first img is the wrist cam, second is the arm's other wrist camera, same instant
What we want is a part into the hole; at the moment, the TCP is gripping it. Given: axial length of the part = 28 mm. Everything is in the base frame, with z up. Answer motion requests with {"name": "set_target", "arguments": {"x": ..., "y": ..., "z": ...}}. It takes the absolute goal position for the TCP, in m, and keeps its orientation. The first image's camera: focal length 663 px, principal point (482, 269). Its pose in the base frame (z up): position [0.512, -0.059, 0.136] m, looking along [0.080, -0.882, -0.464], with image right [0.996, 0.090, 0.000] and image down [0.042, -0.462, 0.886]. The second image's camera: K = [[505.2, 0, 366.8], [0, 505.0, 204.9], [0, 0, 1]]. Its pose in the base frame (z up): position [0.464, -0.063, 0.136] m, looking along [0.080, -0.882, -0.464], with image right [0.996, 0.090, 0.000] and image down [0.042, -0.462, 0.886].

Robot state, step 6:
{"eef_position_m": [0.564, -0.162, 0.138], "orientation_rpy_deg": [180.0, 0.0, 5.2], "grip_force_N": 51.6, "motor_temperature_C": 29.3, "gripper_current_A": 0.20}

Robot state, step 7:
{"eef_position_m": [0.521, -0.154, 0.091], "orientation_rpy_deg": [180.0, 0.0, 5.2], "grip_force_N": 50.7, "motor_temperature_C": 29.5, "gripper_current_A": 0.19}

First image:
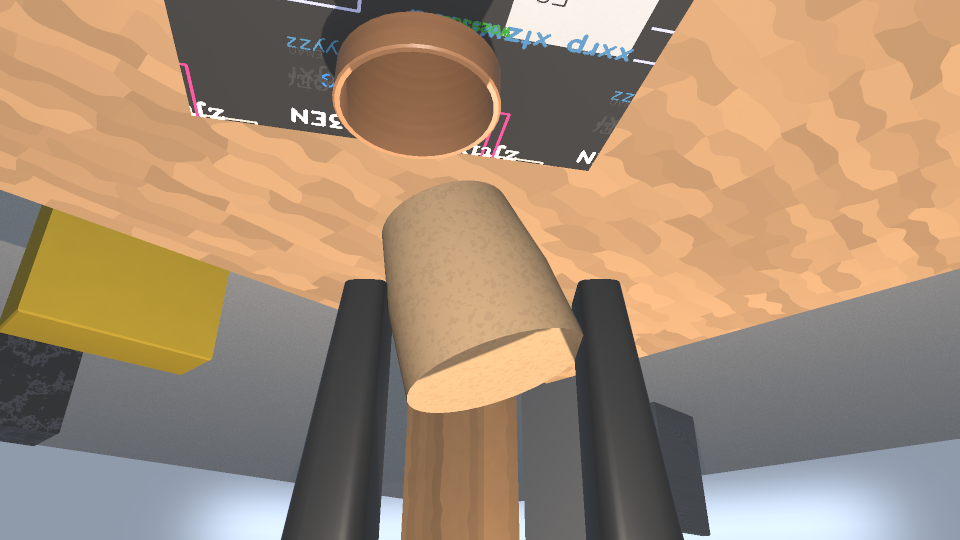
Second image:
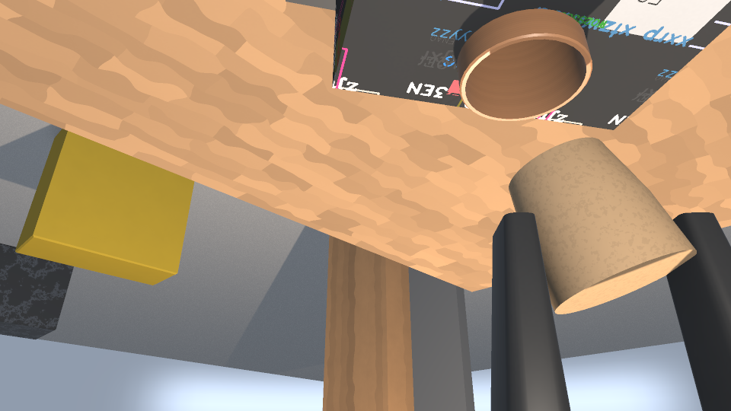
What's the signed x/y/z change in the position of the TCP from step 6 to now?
[-0.043, 0.008, -0.047]
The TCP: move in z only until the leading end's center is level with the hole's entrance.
{"name": "set_target", "arguments": {"x": 0.521, "y": -0.154, "z": 0.071}}
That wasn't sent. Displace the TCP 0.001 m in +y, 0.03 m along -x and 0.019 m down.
{"name": "set_target", "arguments": {"x": 0.491, "y": -0.153, "z": 0.072}}
